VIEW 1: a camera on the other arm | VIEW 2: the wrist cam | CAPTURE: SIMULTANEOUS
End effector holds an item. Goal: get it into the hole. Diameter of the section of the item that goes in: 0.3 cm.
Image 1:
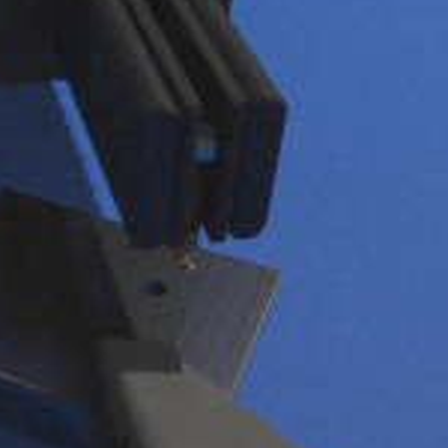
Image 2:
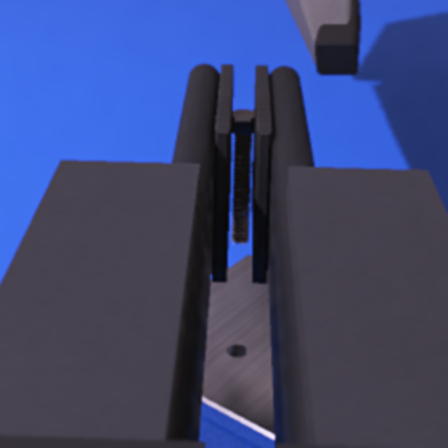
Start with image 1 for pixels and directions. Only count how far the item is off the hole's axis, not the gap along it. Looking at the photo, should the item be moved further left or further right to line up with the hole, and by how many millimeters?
Further left, 3.4 mm

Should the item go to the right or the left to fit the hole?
It should go to the left.

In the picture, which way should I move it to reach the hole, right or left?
left

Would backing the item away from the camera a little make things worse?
No

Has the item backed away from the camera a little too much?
No
